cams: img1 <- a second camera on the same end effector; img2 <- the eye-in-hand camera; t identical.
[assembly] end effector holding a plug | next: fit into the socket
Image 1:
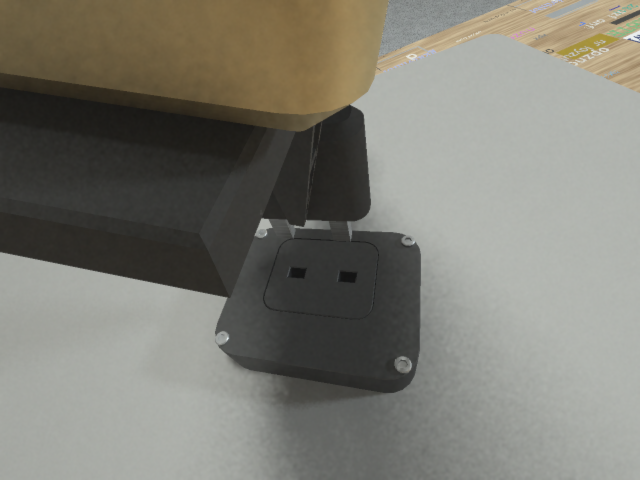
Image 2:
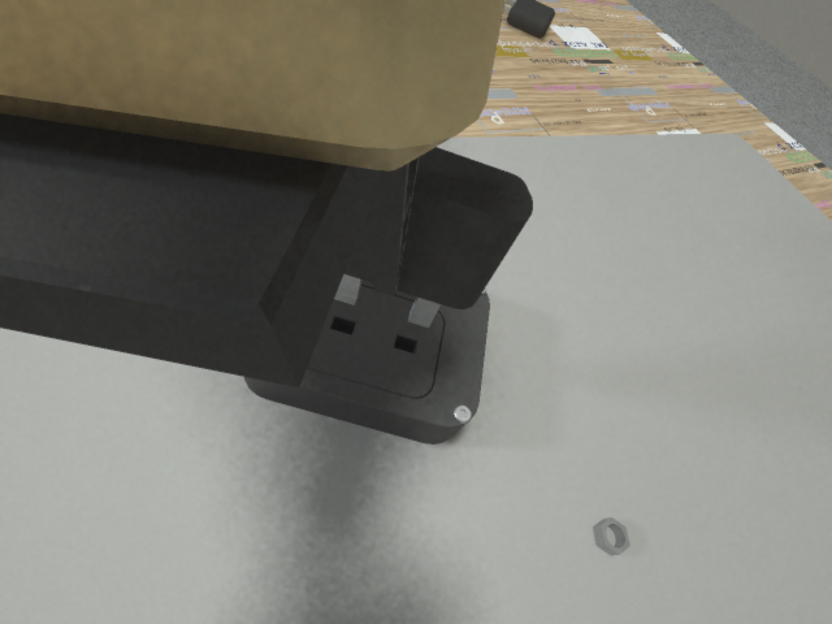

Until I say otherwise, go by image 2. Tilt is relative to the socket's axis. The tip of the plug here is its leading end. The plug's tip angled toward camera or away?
toward
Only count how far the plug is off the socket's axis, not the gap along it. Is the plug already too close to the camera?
Yes
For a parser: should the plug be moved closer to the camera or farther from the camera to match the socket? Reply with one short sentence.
It should be moved farther from the camera.
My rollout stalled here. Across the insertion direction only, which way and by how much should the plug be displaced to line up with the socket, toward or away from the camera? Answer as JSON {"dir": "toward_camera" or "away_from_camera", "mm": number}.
{"dir": "away_from_camera", "mm": 3.9}
